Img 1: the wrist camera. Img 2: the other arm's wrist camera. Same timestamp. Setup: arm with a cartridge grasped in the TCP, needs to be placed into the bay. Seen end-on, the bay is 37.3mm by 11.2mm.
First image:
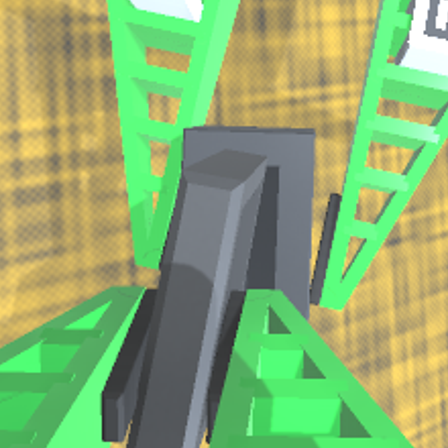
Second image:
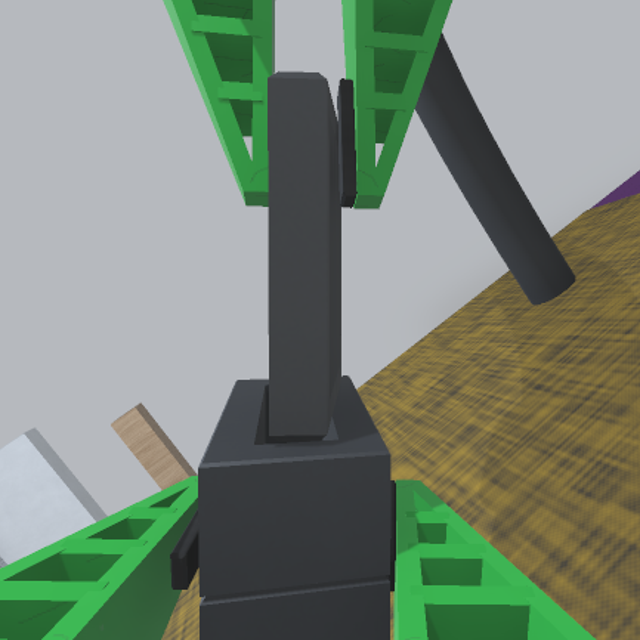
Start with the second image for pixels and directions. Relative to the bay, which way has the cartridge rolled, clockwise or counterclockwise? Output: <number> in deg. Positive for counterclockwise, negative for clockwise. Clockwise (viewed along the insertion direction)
-8
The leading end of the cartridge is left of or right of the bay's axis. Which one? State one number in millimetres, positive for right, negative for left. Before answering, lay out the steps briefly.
Leading end at [311, 410], bay at [295, 407]
Gap along the axis ≈ 0.4 mm
Pushed straight in, it lands at [311, 413]
Its miss has a component of 16.6 px right
Scale that way ≈ 6.22 px/mm
Offset = 16.6 / 6.22 = 2.7 mm
Final answer: 2.7
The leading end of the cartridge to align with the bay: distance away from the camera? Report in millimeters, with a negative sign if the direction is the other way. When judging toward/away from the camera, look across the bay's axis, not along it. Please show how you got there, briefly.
The second image: leading end at [311, 410], bay at [295, 407]
The first image: leading end at [229, 248], bay at [243, 273]
Let g be the gap along the axis, d the offset away from the second image's camera, and s the offset to the right in the second image
s ≈ 2.7 mm
In the second image it looks -0.7 mm out along the axis: 0.97 g + 0.25 d = -0.7
In the first image it looks -2.9 mm out along the axis: 0.22 g + 0.92 d + 0.32 s = -2.9
Solving: g = 0.4 mm, d = -4.2 mm
Final answer: 4.2
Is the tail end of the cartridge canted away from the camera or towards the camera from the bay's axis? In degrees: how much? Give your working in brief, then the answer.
If it were straight, the cartridge would be seen about 75° from end-on
It's seen about 75° from end-on
Its tail end leans 75 - 75 = 0°
Final answer: 0 degrees
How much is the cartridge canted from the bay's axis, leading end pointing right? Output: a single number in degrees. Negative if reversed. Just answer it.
0
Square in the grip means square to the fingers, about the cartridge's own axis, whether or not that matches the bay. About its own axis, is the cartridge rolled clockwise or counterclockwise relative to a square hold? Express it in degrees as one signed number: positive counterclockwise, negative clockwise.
-8
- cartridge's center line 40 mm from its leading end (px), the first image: [194, 307]
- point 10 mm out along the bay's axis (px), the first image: [237, 286]
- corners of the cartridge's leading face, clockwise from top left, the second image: [307, 389], [334, 388], [318, 441], [280, 442]
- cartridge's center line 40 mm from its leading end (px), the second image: [311, 159]
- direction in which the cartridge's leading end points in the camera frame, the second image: [-0.01, 1.00, 0.04]
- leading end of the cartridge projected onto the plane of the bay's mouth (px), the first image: [229, 248]
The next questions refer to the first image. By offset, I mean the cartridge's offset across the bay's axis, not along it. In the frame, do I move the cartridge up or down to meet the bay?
down
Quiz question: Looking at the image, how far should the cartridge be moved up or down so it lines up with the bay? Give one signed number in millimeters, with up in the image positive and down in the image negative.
-4.3 mm
